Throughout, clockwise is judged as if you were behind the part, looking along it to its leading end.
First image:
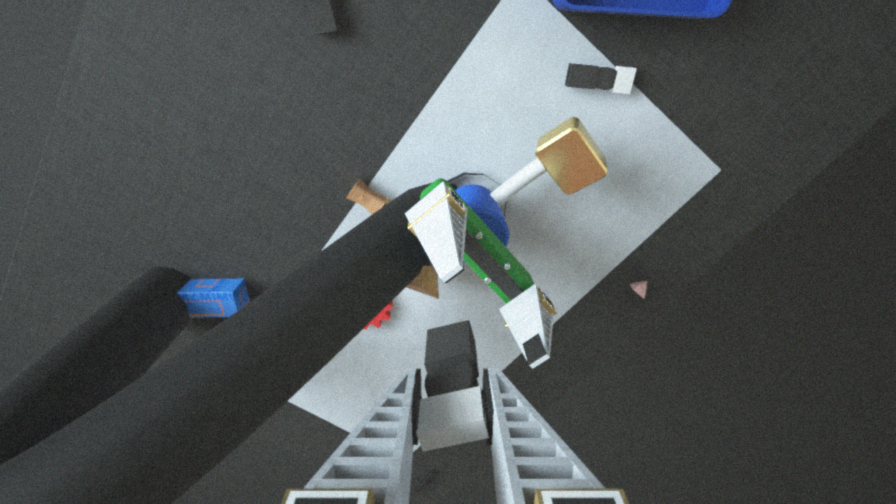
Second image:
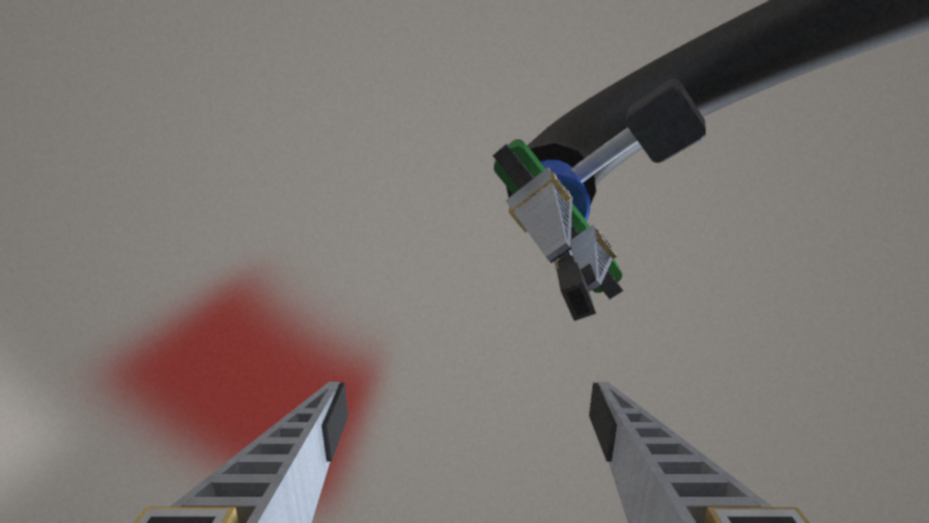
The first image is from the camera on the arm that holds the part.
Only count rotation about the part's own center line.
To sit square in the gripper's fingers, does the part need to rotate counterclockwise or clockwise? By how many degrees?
clockwise, 15 degrees
